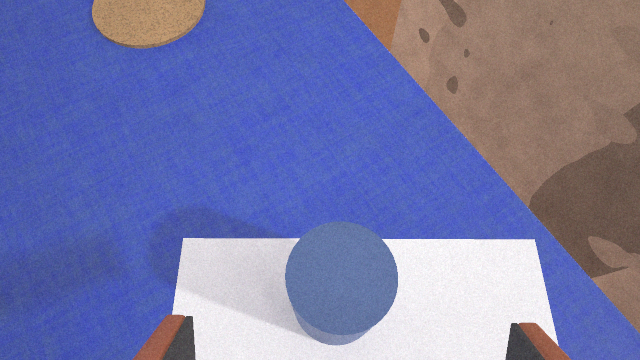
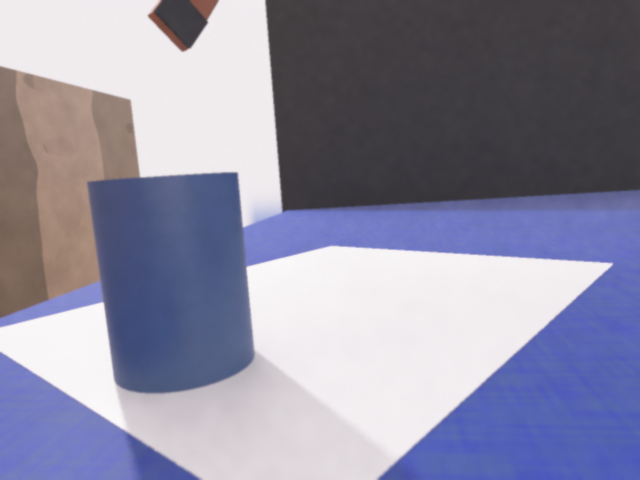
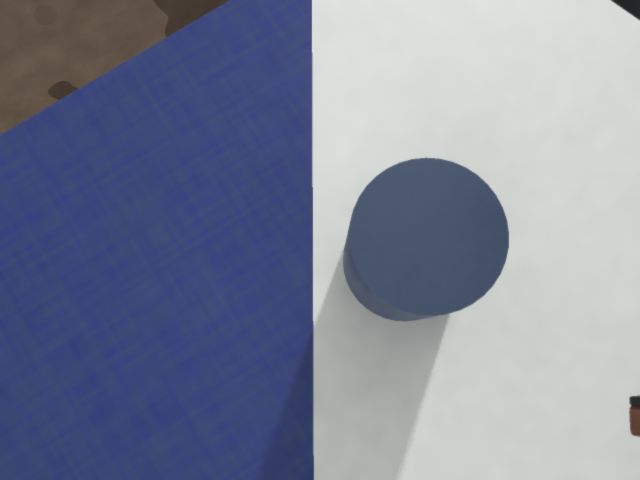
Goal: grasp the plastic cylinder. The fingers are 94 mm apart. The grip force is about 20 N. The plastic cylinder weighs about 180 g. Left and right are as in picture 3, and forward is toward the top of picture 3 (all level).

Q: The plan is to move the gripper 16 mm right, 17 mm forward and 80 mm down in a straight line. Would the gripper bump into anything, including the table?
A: No.
